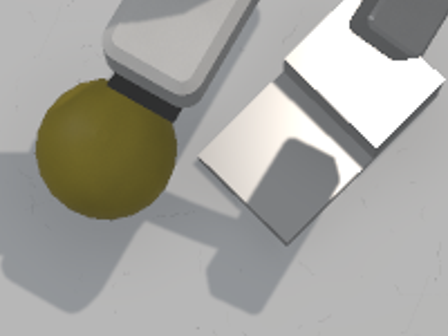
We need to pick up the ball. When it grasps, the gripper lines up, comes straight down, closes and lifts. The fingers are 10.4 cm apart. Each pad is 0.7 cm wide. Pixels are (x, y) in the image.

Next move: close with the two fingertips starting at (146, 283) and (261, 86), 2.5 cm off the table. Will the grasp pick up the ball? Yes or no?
No
